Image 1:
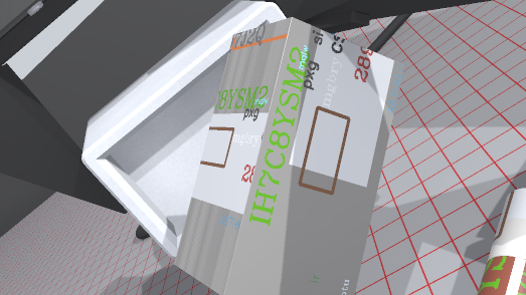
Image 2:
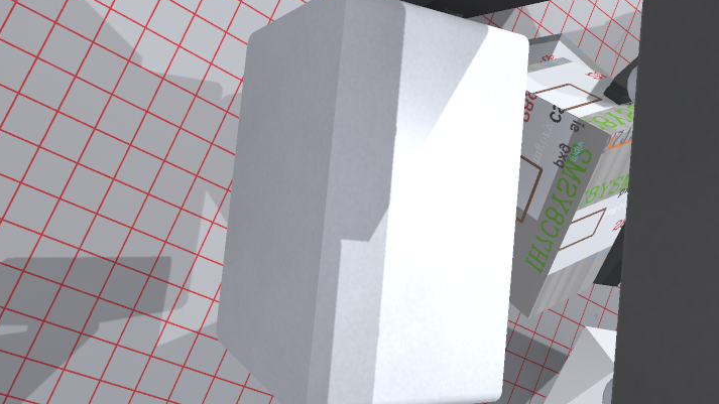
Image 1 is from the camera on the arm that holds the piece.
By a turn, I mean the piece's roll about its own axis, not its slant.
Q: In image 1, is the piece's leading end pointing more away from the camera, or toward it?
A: away
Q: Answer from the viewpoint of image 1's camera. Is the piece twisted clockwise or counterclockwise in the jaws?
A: clockwise
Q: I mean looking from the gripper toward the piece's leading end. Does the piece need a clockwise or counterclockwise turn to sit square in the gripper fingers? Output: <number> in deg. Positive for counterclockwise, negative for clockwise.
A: +9
